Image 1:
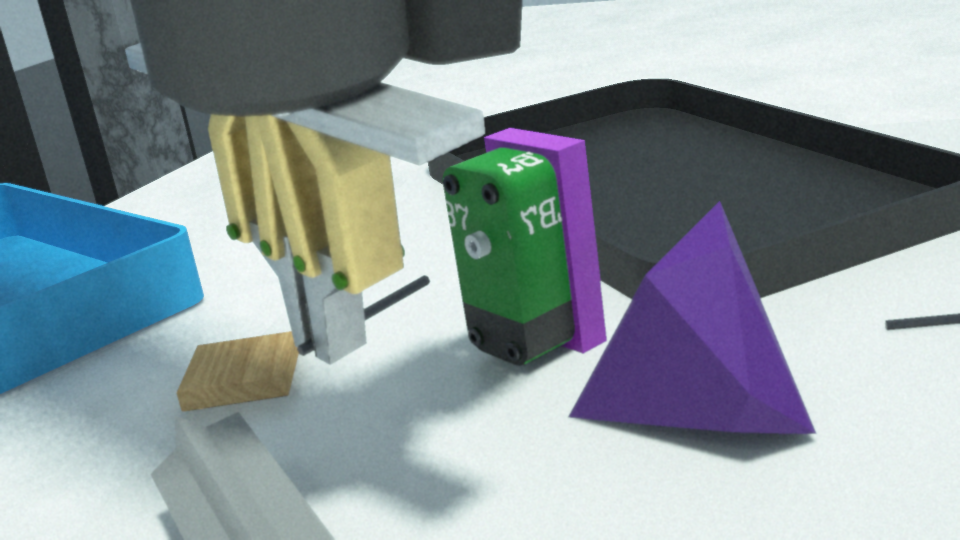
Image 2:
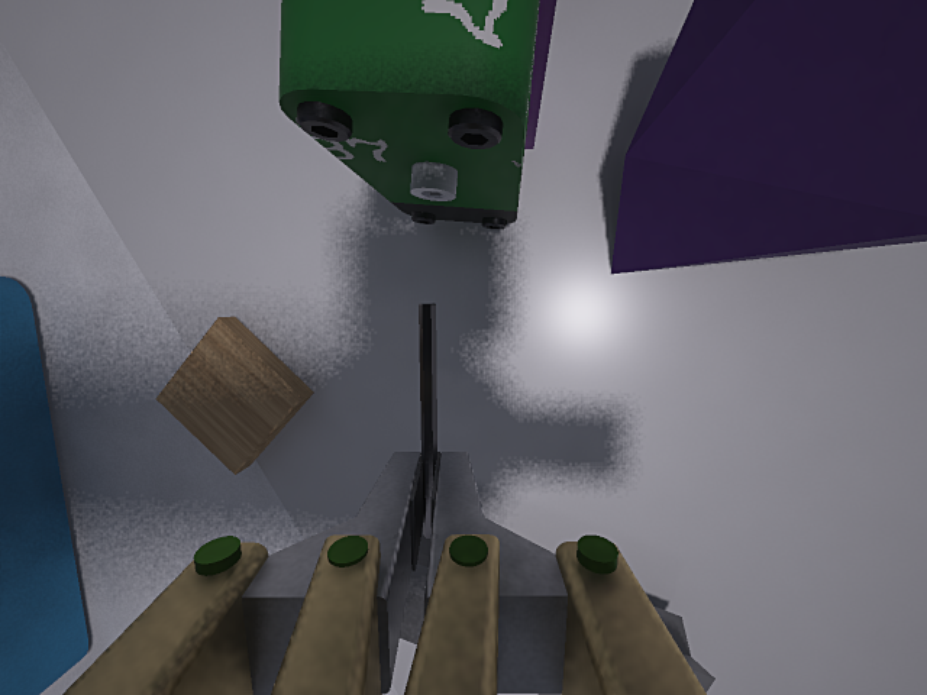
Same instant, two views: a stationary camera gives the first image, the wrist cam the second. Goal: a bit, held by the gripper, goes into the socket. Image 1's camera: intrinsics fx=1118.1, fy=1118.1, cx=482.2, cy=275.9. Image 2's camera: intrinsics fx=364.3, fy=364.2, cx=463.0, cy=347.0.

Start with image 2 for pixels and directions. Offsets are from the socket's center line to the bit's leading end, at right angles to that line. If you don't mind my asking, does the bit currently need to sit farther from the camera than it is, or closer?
closer

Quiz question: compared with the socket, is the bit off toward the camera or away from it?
Away from it

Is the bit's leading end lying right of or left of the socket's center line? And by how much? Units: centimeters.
0.06 cm right

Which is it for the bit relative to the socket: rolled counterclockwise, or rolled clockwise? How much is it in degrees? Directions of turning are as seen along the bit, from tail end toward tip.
8° clockwise

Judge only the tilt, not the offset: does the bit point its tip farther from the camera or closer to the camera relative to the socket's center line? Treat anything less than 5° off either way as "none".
none

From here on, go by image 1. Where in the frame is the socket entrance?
(472, 247)

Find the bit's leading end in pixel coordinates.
(427, 279)

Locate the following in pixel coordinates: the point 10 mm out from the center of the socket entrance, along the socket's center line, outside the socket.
(446, 258)

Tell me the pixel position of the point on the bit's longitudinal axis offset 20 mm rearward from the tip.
(375, 308)

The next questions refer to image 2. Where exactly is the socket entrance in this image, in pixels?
(433, 194)

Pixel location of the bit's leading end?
(427, 303)

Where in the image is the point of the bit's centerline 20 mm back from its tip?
(428, 409)

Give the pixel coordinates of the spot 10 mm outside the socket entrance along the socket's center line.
(427, 257)

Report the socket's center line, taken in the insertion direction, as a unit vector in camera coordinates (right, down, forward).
[0.10, -0.99, -0.14]

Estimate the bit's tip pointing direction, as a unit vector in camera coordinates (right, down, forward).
[0.00, -0.99, -0.17]

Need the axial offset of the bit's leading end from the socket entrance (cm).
1.78

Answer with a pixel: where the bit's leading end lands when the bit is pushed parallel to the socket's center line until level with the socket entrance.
(435, 200)

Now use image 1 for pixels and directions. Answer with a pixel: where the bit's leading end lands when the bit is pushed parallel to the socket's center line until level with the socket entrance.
(474, 258)
